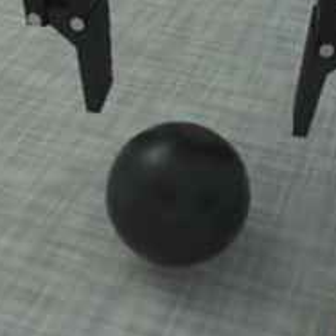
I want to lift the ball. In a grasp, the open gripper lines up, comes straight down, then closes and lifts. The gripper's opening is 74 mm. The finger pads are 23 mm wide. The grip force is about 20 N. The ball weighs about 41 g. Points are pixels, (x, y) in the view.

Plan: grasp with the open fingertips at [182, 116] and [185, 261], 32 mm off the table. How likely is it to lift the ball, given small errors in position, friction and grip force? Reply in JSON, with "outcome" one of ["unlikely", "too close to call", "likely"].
{"outcome": "too close to call"}
